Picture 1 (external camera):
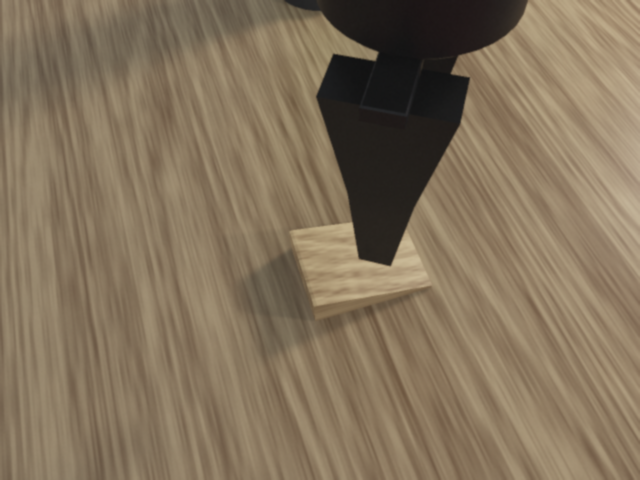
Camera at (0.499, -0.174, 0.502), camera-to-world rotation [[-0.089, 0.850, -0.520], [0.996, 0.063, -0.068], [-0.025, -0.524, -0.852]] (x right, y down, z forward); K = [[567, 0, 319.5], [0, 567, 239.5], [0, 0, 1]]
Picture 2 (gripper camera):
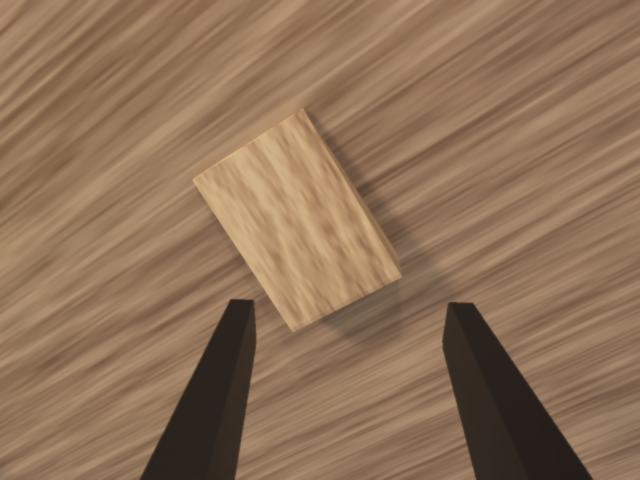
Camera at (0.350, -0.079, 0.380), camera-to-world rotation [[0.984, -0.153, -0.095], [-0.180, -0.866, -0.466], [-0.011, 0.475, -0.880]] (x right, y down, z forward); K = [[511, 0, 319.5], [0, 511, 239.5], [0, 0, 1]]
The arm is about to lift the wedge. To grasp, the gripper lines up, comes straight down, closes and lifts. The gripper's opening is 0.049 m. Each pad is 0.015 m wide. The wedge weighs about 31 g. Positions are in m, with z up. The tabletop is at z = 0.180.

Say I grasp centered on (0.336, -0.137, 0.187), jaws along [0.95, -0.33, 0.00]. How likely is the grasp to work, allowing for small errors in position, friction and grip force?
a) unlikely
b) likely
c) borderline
a
